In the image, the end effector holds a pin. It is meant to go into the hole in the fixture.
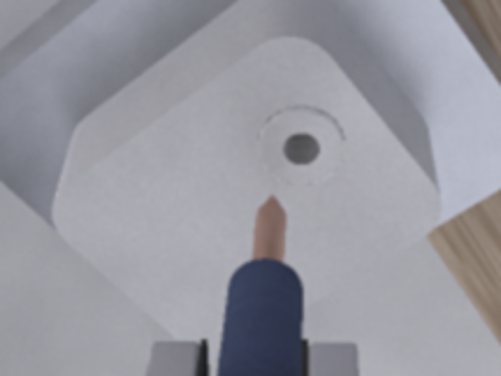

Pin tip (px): (272, 196)
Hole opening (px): (301, 149)
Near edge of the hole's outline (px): (301, 133)
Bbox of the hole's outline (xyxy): [283, 133, 320, 165]
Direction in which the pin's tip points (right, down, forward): [0.00, -0.57, 0.82]
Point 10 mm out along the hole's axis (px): (301, 189)

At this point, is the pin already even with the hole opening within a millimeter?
Yes
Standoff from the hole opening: 0.2 mm
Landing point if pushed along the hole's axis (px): (272, 195)
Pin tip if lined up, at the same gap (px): (301, 150)

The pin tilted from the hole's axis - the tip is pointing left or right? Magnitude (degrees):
Right, 1.0°

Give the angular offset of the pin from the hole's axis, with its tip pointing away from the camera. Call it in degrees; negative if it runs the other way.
8.0

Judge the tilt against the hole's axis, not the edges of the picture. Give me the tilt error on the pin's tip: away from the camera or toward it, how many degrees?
Away from the camera, 8.0°

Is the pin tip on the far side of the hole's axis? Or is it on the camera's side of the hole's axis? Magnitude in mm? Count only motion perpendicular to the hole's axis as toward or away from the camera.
Far side, 7.7 mm

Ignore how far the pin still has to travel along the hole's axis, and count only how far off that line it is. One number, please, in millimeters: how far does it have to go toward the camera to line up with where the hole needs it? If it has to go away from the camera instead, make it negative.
+7.7 mm

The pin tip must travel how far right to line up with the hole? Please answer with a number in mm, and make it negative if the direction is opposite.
4.1

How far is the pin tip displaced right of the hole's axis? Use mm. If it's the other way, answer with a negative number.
-4.1
